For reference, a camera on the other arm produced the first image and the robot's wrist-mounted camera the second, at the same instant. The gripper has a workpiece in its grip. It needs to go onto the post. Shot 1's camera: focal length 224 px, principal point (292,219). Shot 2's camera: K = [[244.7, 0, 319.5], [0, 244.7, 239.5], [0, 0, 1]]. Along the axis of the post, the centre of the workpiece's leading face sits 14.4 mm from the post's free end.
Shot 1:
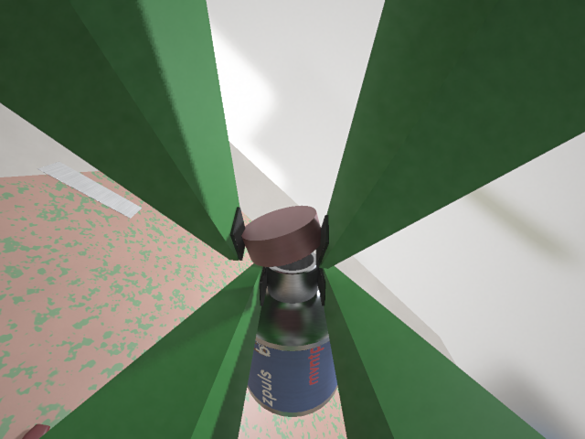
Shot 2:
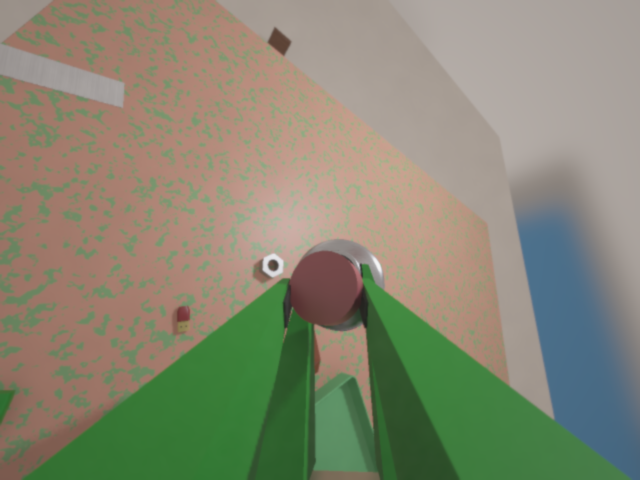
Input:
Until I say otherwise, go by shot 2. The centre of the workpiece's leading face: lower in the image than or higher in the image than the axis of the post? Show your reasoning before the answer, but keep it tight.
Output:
Leading end at (330,289), post at (336,272)
Gap along the axis ≈ 14.4 mm
Pushed straight on, it lands at (332,294)
Its miss has a component of 21.1 px down in the image
Scale that way ≈ 1.71 px/mm
Offset = 21.1 / 1.71 = 12.3 mm
=> Lower
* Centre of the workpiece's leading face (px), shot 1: (286,244)
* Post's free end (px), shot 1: (292,258)
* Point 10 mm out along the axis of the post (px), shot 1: (292,241)
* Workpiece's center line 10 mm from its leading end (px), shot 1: (280,226)
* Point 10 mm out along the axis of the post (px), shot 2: (335,268)
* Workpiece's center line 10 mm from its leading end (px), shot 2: (323,286)
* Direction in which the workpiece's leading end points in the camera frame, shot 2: [0.38, 0.32, 0.87]
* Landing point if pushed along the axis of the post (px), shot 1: (286,271)
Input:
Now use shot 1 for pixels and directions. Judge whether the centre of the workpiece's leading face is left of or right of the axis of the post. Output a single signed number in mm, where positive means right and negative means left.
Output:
-3.0
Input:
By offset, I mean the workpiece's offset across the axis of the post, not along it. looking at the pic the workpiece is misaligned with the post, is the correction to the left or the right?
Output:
to the right
